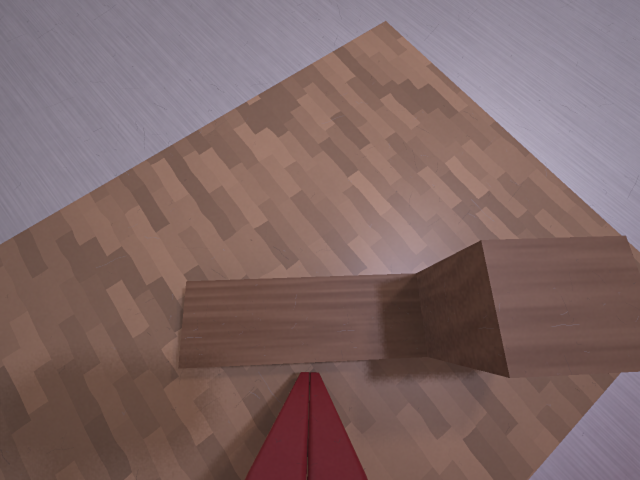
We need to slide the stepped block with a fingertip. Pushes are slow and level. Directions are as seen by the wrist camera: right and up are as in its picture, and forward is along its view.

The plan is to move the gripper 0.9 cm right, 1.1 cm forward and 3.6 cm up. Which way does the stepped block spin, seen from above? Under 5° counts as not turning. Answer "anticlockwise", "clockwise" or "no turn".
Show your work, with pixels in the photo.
The push goes from (309, 379) to (328, 300).
In the photo, it goes mostly up.
The center of mass is at (423, 312). Projected to the push's height, it's at (408, 314).
The push's line passes left of the center of mass.
Pushing up, left of the center of mass, turns it clockwise.
Answer: clockwise
